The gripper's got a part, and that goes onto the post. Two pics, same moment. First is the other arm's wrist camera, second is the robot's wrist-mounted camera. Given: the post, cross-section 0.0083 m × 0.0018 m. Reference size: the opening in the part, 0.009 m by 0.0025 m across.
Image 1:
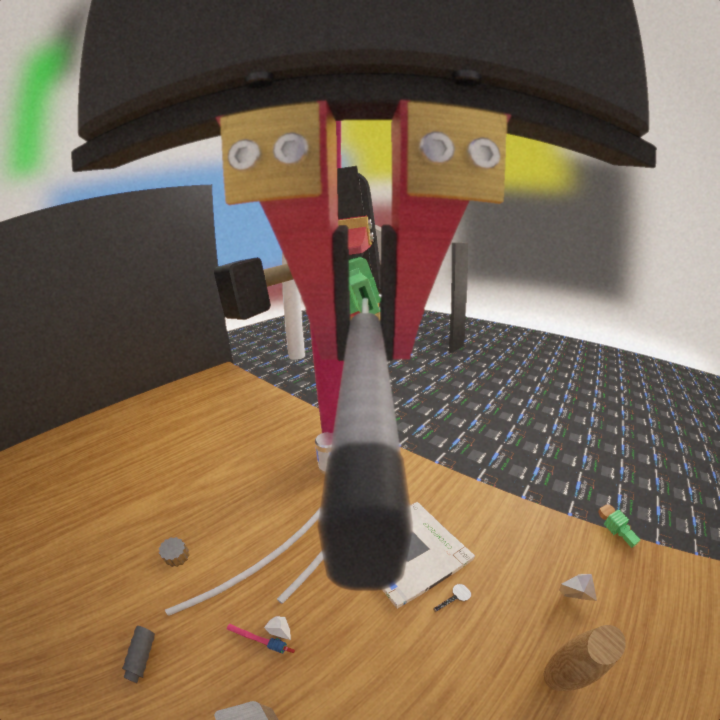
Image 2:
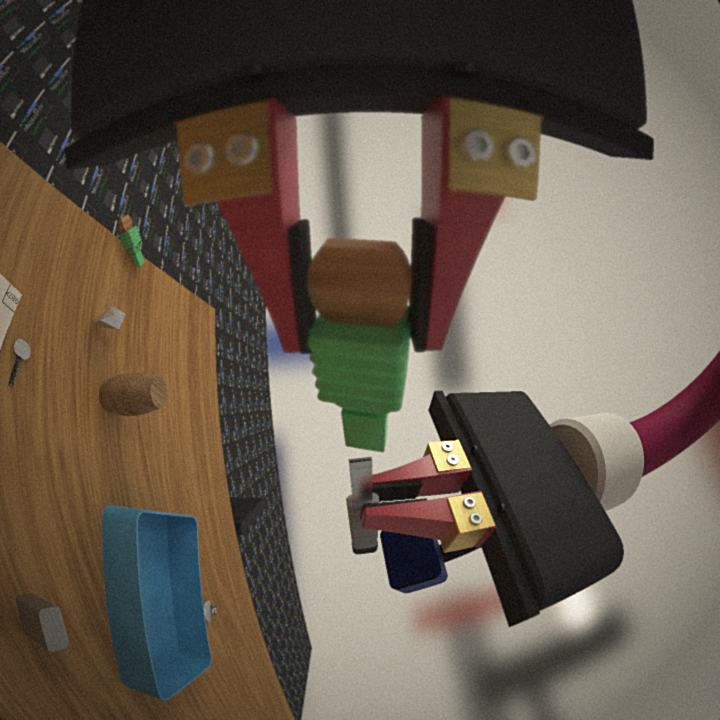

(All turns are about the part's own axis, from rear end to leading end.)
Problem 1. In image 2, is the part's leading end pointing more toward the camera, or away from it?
away
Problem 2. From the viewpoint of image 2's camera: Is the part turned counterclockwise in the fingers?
no
